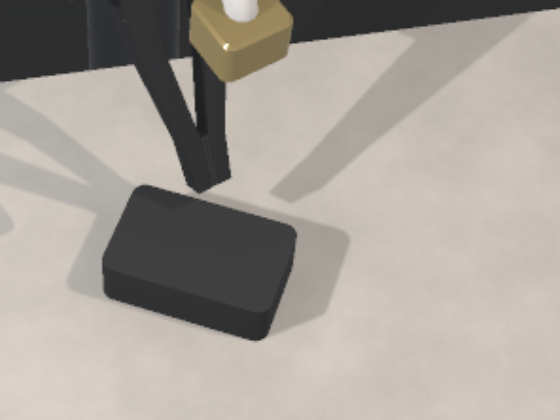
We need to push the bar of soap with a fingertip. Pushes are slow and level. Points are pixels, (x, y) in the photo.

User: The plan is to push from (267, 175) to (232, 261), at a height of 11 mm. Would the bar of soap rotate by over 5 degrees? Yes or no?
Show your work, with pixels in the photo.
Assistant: In the photo, it goes mostly down.
The center of mass is at (199, 261).
The push's line passes right of the center of mass.
Pushing down, right of the center of mass, turns it clockwise.
Answer: Yes
